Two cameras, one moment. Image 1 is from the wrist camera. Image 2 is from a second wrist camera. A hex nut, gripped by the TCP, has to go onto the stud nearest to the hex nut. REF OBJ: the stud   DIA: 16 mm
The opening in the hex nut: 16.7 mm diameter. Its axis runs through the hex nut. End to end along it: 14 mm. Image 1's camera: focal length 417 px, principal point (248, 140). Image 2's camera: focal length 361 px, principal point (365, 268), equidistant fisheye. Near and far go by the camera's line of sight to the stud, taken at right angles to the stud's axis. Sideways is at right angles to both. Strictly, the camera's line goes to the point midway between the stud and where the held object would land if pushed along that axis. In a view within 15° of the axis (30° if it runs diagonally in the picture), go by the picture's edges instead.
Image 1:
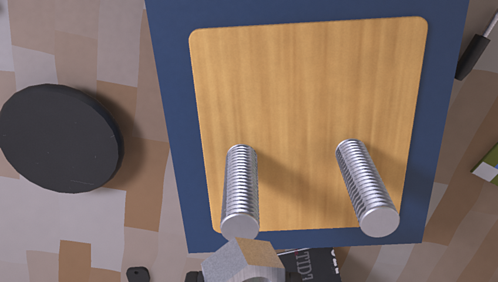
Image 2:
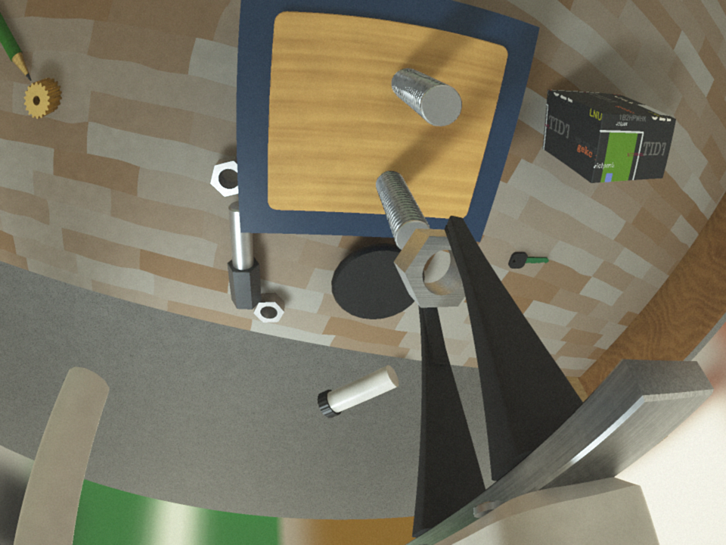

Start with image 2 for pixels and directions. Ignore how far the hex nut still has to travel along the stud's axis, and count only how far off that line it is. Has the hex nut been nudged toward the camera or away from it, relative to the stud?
Away from it

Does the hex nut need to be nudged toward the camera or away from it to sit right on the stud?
Toward it

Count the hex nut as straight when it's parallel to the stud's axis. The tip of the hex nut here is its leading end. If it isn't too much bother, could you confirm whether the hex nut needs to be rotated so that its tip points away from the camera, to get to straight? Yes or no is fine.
No

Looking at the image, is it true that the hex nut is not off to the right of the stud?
No

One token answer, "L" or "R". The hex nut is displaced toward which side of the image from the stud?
R

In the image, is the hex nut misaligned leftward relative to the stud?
No

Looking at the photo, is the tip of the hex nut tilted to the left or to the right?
To the left.
